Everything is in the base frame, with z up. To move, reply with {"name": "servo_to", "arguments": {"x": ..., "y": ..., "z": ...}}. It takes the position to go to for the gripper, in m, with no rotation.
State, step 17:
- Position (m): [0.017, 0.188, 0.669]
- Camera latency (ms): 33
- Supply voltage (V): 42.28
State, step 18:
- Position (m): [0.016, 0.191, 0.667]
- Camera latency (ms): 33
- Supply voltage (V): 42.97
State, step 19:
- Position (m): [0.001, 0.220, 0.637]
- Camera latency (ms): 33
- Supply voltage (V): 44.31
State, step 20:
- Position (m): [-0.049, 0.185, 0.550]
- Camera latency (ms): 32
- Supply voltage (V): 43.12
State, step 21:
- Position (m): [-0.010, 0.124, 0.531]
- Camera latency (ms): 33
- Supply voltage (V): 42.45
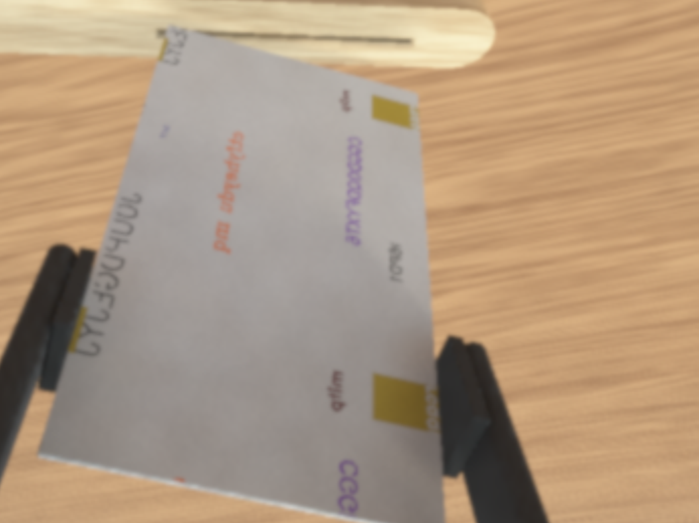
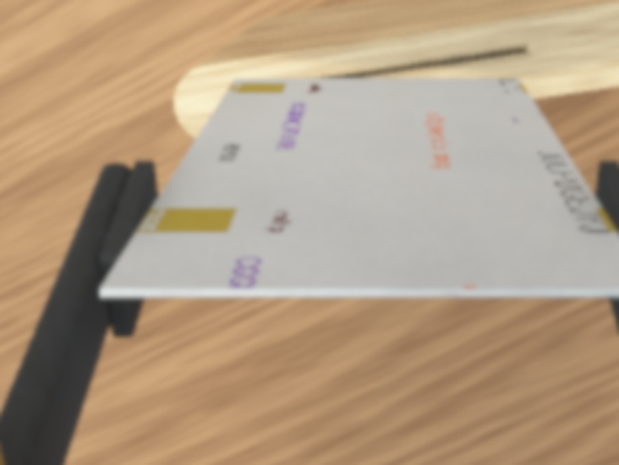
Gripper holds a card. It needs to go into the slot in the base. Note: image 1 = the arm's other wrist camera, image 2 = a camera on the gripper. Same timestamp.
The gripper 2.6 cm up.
{"name": "servo_to", "arguments": {"x": -0.010, "y": 0.124, "z": 0.557}}
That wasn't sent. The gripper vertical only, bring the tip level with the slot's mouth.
{"name": "servo_to", "arguments": {"x": -0.010, "y": 0.124, "z": 0.524}}
